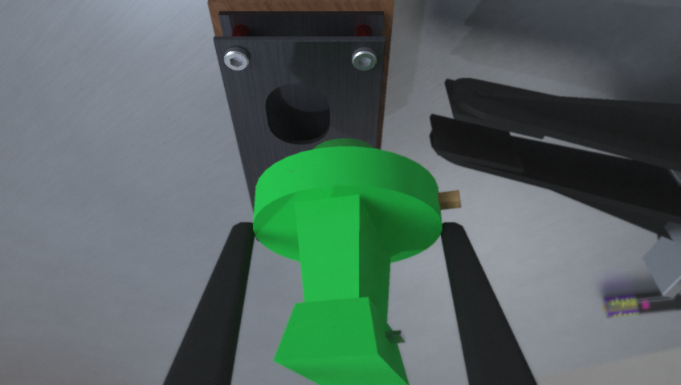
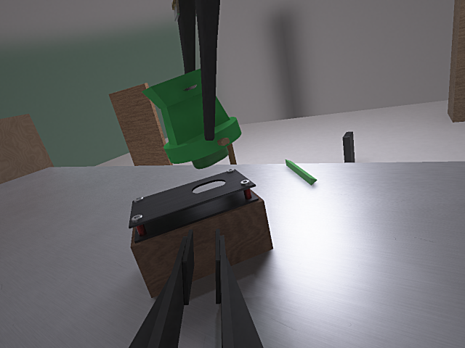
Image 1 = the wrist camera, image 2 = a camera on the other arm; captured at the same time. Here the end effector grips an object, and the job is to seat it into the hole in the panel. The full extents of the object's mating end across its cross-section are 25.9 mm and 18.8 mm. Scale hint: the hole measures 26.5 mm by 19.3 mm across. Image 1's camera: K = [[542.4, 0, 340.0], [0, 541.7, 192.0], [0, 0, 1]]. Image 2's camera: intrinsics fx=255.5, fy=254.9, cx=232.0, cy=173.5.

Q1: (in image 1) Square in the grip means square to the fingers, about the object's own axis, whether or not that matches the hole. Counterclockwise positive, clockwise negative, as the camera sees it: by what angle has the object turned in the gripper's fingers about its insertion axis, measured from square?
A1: 14.8°

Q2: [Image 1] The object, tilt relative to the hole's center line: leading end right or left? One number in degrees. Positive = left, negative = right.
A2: 0.8

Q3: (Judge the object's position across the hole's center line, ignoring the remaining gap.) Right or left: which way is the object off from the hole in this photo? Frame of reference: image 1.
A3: It's off to the right.

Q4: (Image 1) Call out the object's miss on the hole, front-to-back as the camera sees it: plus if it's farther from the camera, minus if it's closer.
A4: -5 mm

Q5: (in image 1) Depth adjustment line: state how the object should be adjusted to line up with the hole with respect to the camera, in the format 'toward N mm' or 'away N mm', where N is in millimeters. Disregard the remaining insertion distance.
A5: away 5 mm

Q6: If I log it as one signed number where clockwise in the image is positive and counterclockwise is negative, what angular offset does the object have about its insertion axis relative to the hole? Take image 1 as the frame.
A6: -14.8°

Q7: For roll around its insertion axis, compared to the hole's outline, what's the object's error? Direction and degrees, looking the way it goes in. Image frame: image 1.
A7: Counterclockwise 14.8°

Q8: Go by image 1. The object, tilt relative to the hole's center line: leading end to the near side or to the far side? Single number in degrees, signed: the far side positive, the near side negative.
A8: -8.1

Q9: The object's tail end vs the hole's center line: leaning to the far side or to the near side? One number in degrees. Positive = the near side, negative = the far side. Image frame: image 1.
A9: -8.1
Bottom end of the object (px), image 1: [346, 163]
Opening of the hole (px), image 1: [298, 116]
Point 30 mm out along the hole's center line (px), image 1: [293, 195]
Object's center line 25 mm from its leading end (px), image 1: [348, 247]
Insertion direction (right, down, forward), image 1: [0.00, -0.81, 0.59]
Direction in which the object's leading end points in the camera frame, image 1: [-0.01, -0.88, 0.47]
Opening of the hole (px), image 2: [208, 185]
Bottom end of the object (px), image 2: [212, 160]
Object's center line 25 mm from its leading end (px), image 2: [197, 125]
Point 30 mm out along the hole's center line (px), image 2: [198, 148]
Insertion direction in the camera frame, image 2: [0.21, 0.92, 0.33]
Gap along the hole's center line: 22 mm
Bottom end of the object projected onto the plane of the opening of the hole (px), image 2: [219, 190]
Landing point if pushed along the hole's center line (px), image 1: [346, 105]
